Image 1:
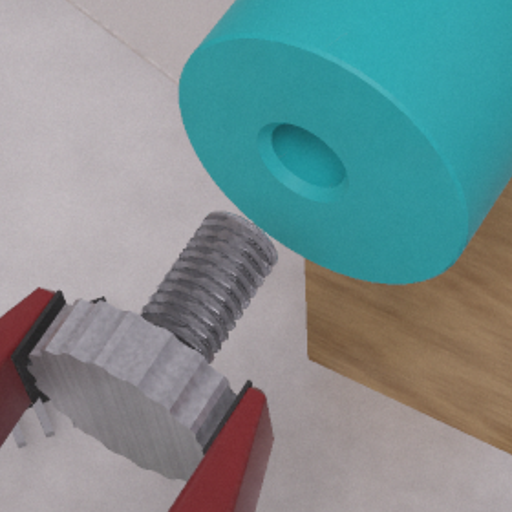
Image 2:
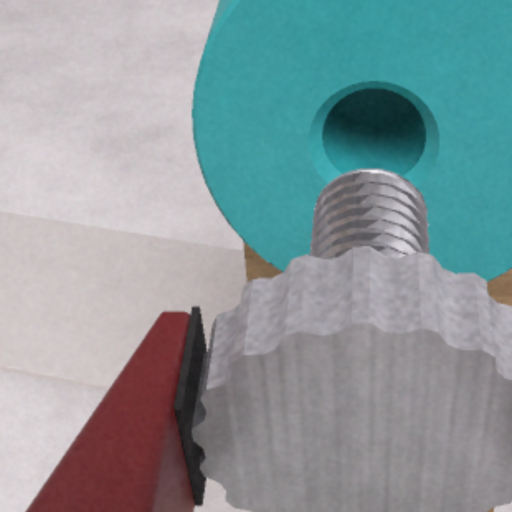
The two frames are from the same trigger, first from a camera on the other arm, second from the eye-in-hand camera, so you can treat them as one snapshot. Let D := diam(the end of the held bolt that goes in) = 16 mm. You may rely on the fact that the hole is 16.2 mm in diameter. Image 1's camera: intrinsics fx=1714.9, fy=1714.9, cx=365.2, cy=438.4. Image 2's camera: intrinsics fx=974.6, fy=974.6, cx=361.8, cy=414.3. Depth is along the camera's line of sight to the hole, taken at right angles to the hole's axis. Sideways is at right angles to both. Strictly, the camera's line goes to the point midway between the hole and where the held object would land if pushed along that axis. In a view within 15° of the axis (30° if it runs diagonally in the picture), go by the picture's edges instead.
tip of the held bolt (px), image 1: (242, 237)
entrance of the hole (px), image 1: (302, 163)
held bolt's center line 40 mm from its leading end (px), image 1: (127, 409)
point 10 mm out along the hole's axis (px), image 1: (275, 199)
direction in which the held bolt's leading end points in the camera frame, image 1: [0.48, -0.80, 0.37]
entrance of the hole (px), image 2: (374, 144)
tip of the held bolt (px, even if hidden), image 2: (370, 213)
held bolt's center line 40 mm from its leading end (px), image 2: (368, 435)
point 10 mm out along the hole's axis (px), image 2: (373, 177)
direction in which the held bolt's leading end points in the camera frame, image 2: [0.01, -0.75, 0.66]
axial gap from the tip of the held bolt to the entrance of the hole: 21.1 mm
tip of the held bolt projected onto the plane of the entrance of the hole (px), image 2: (371, 139)
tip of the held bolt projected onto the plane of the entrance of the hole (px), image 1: (300, 159)

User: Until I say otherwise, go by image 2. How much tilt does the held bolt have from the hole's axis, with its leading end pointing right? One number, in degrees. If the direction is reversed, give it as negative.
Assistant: 0

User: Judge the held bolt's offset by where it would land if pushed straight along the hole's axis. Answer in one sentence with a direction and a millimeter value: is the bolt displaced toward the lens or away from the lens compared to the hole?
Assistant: It is displaced 0.7 mm toward the lens.

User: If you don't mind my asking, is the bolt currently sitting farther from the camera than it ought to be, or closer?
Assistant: closer

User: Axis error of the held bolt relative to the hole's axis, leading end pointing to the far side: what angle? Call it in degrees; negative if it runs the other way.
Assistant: -5

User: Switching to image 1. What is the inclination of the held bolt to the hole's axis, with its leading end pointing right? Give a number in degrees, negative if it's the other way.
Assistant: -2

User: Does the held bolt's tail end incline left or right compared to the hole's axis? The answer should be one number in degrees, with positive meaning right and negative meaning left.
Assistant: 2

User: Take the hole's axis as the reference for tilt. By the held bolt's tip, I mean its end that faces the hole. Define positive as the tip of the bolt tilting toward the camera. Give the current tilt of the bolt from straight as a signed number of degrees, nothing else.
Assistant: 5

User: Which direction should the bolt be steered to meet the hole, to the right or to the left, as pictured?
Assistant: It should be steered to the right.

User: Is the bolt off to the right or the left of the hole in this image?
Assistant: The left
